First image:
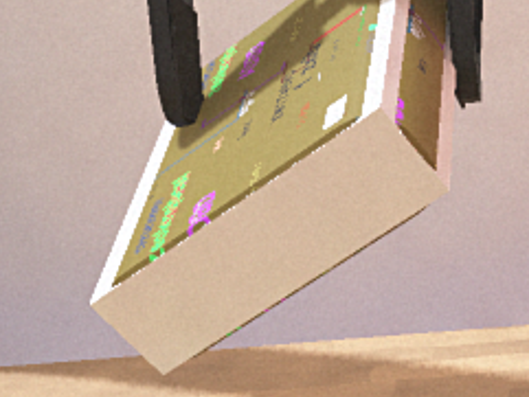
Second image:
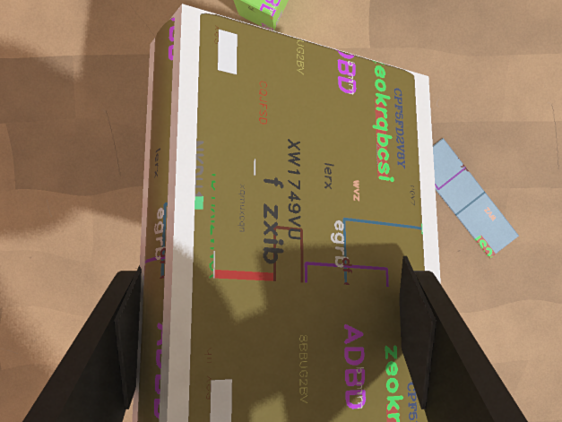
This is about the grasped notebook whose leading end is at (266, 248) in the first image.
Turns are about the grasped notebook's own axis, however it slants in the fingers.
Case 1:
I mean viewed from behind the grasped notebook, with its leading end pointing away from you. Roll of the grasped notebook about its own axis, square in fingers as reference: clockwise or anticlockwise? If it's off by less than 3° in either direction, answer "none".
clockwise
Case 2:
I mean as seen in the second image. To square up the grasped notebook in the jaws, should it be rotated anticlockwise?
yes
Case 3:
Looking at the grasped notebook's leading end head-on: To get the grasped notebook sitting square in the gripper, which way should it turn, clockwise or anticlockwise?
clockwise
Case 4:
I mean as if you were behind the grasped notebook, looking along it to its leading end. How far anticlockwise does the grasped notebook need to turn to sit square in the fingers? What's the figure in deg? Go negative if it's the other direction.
30
